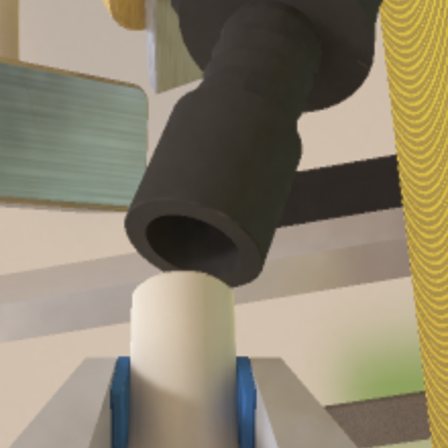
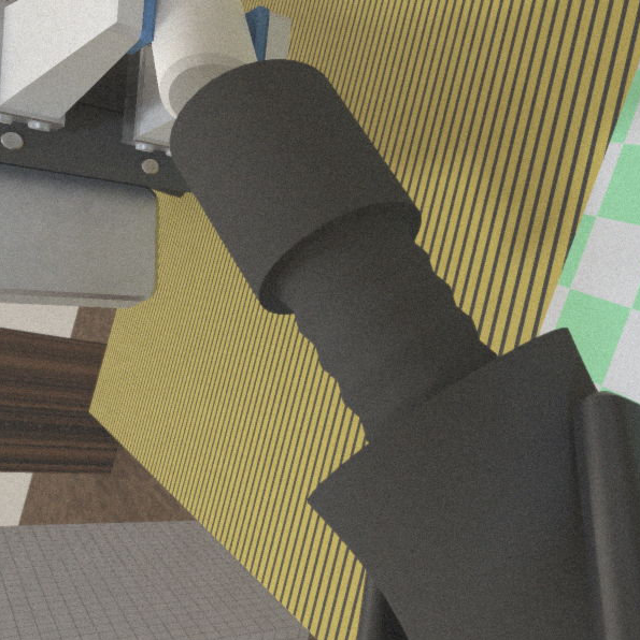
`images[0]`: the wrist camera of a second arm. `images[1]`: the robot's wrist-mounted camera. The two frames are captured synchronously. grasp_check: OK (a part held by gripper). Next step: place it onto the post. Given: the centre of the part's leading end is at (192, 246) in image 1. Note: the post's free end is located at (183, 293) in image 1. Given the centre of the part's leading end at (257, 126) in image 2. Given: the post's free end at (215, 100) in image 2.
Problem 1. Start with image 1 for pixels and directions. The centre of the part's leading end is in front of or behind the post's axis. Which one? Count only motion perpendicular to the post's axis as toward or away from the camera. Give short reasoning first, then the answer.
Image 1: leading end at (192, 246), post at (183, 293)
Image 2: leading end at (257, 126), post at (215, 100)
Let g be the gap along the axis, d the offset away from image 1's camera, and s the offset to the right in image 1
s ≈ 1.4 mm
In image 1 it looks 7.4 mm out along the axis: 0.86 g - 0.51 d = 7.4
In image 2 it looks 4.4 mm across the axis (right is positive): 0.43 d + 0.9 s = 4.4
Solving: g = 12.9 mm, d = 7.3 mm
=> behind
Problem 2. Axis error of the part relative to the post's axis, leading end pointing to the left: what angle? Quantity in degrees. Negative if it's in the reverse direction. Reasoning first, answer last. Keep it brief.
Leading end at (192, 246)
50 mm back along its center line: (278, 28)
If it were straight, that would be at (191, 19)
The difference has a component of 86.6 px to the right
At about 5.45 px/mm, that's 86.6 / 5.45 = 15.9 mm
Its tail end leans asin(15.9 / 50) = 19° that way, so its leading end points to the left
=> 19
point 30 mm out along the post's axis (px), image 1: (183, 132)
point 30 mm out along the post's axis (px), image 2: (249, 256)
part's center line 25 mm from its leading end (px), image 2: (351, 271)
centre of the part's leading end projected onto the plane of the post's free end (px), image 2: (241, 64)
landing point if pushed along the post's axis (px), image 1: (193, 318)
